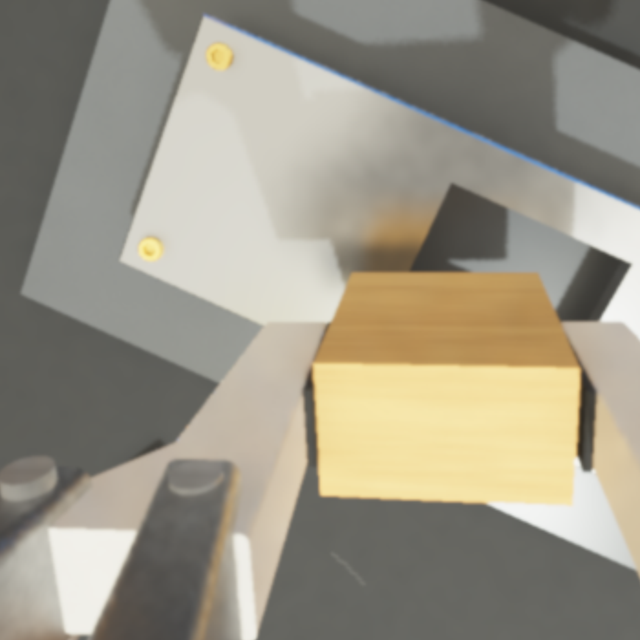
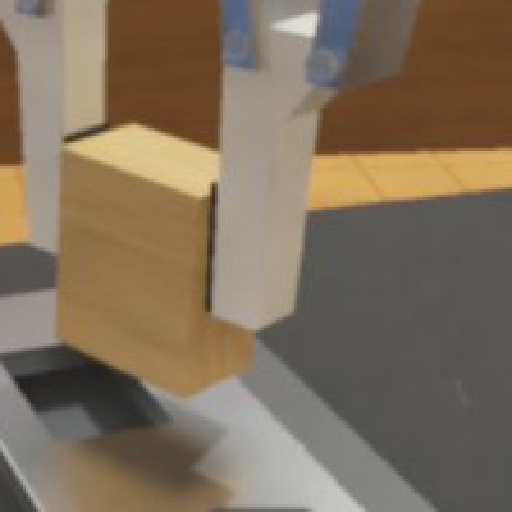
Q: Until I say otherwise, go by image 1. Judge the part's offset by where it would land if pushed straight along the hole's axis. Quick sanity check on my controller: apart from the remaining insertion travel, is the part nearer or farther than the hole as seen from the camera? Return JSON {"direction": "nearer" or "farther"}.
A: {"direction": "farther"}

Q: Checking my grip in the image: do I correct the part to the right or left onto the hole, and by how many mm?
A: Right, 13 mm

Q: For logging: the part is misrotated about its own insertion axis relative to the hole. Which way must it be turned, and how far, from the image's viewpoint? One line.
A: clockwise 25 degrees

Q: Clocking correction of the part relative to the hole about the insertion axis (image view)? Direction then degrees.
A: CW 25 deg
